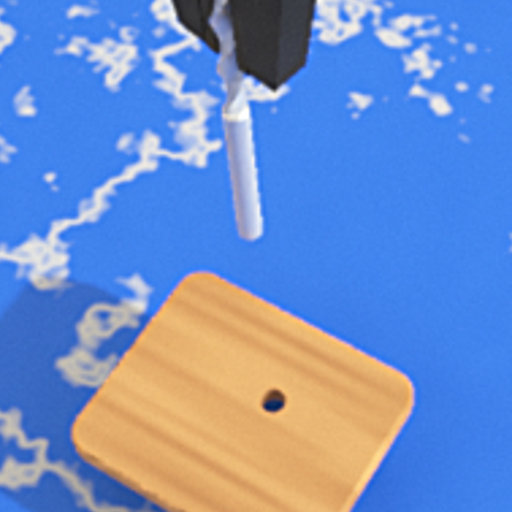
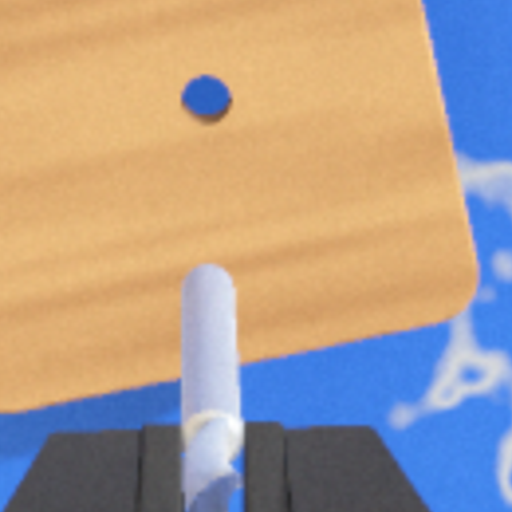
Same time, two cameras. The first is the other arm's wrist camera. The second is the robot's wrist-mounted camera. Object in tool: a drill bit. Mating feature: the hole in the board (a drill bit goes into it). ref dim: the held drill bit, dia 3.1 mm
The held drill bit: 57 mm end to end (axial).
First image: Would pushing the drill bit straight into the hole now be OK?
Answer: Yes. It's lined up and straight, so guide it straight in.
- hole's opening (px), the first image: [272, 400]
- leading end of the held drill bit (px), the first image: [250, 230]
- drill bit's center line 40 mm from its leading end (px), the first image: [224, 23]
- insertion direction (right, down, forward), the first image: [0.05, 0.60, 0.80]
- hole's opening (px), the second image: [206, 100]
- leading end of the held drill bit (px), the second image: [207, 287]
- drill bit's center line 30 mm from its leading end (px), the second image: [212, 476]
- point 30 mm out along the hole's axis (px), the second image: [208, 201]
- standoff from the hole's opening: 4.84 cm
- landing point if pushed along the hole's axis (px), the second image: [203, 103]
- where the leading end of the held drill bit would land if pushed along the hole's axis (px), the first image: [270, 400]
